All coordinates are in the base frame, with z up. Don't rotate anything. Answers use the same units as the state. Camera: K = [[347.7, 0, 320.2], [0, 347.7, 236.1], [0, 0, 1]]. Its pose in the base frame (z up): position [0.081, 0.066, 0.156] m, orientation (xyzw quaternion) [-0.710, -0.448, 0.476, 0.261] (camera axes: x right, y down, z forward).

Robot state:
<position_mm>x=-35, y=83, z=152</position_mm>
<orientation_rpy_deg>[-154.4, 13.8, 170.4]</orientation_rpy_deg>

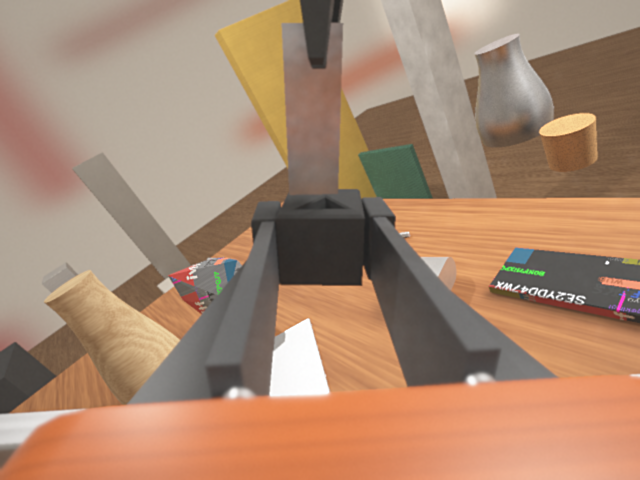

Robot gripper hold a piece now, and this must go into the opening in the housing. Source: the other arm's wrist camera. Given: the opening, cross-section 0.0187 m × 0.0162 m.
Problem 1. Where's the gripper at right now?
x=-35, y=83, z=152
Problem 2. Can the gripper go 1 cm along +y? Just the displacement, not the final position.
x=0, y=10, z=0
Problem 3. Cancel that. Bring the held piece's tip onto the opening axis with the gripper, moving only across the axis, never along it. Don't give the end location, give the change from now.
x=1, y=3, z=-2
